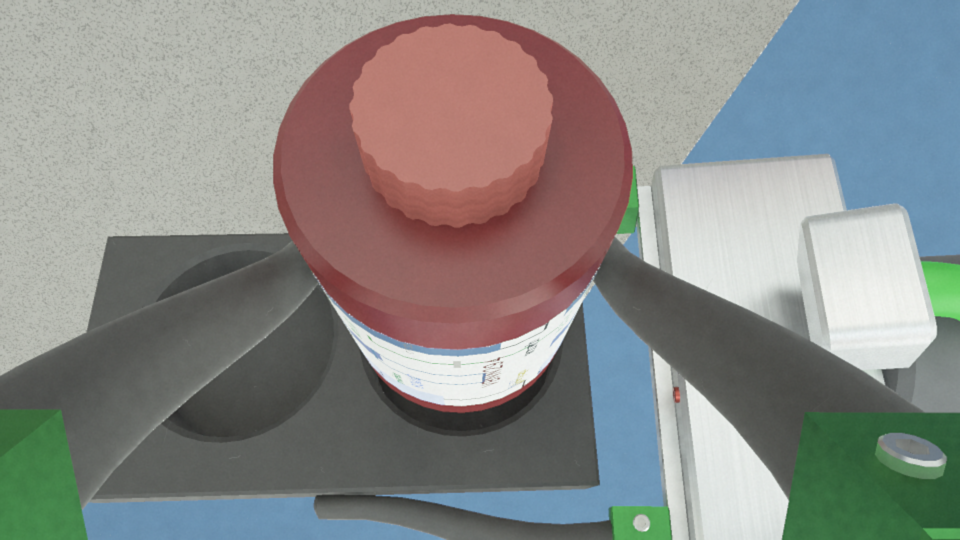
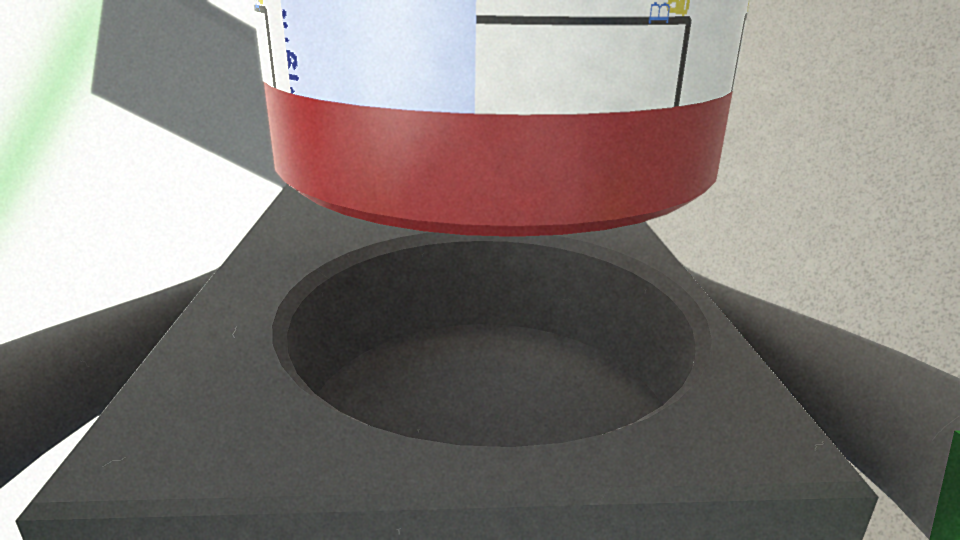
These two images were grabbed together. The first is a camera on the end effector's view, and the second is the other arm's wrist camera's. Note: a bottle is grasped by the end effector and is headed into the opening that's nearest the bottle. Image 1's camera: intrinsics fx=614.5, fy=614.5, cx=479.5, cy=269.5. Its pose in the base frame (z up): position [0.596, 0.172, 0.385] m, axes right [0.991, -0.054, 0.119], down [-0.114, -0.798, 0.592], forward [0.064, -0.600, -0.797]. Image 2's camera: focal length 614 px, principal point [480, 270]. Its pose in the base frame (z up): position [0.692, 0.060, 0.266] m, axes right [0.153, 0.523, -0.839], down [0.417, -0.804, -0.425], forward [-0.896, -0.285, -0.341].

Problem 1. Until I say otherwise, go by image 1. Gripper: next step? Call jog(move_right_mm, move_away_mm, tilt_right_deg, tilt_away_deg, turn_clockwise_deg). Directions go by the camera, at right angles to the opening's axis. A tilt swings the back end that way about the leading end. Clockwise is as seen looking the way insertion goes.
jog(0.0, 0.0, 0, 0, 0)
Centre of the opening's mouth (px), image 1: [461, 331]
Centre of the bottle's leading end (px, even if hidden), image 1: [460, 309]
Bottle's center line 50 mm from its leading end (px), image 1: [457, 241]
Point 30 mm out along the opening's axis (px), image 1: [460, 303]
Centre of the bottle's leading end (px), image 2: [494, 163]
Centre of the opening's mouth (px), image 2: [491, 304]
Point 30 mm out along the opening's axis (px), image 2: [495, 126]
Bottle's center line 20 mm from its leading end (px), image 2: [498, 23]
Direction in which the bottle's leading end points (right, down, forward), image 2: [-0.02, 0.91, 0.42]
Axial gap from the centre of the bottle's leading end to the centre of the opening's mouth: 24.3 mm
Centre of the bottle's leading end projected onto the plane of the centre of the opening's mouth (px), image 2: [491, 304]
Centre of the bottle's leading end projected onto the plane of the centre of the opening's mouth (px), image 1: [461, 331]
